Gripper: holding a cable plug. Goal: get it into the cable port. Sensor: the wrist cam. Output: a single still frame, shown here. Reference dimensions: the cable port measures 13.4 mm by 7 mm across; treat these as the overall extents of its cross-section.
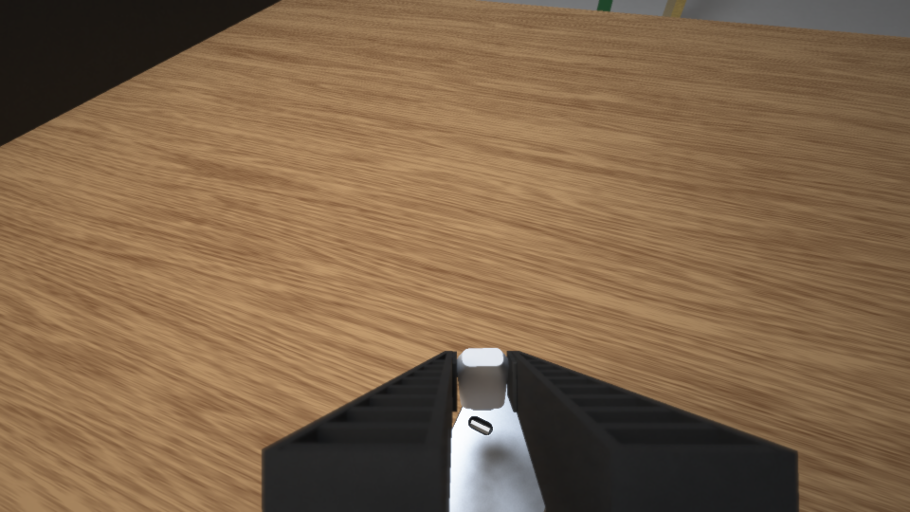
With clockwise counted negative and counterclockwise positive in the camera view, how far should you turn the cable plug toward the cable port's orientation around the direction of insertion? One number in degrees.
-25.4°
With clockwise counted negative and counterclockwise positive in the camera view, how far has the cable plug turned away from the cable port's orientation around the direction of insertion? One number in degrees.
+25.4°
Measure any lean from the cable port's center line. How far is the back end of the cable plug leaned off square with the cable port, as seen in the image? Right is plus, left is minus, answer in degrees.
-2.2°
